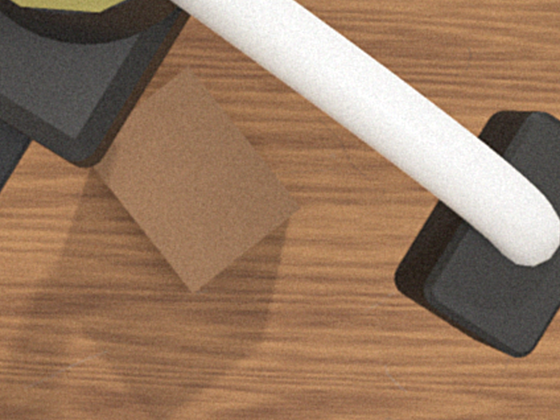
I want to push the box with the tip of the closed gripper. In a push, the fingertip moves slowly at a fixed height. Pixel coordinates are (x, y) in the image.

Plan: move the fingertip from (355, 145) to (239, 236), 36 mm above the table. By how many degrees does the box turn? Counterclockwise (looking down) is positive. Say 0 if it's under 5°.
-38
